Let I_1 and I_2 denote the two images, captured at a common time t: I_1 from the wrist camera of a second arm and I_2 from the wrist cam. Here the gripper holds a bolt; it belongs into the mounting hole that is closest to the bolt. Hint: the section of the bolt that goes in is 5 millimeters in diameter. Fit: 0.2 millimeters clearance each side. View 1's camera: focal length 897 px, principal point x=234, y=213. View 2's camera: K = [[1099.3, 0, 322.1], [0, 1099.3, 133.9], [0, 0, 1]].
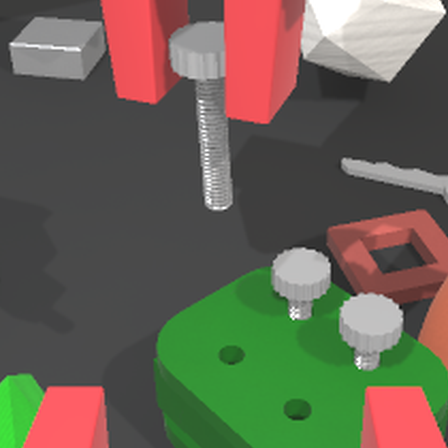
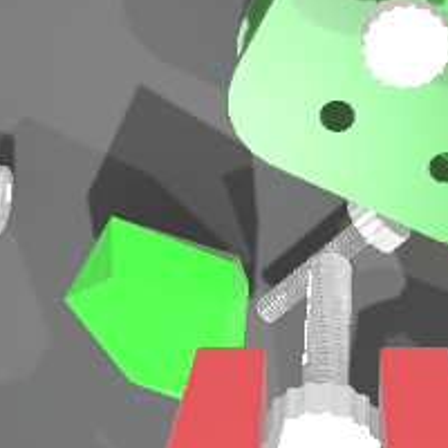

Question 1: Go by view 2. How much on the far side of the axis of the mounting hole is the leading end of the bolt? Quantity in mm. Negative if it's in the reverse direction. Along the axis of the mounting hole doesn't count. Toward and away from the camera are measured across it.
0.8
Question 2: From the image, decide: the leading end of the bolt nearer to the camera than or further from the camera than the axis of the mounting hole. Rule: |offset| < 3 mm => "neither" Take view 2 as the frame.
neither
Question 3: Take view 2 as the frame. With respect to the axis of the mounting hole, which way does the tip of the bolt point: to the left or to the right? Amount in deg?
right, 2 degrees
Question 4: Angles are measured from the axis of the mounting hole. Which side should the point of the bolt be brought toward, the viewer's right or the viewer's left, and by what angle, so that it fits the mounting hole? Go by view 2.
The viewer's left, 2°
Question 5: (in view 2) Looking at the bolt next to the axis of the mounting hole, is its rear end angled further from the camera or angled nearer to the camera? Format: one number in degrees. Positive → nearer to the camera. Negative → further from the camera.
0
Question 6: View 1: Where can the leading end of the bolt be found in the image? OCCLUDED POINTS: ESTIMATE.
x=218, y=203
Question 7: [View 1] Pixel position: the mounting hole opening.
x=231, y=354
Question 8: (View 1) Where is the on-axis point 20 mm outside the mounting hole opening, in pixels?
x=229, y=279
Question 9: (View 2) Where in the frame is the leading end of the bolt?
x=330, y=268
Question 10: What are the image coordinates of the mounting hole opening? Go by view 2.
x=337, y=116
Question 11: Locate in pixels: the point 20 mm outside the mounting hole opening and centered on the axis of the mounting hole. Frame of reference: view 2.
x=338, y=185
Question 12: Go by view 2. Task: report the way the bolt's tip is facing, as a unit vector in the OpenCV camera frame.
[0.03, -0.48, 0.88]
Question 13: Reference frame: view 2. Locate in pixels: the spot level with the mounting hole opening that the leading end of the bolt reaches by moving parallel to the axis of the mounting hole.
x=328, y=121
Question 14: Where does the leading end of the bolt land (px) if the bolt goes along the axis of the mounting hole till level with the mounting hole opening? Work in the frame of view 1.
x=224, y=356
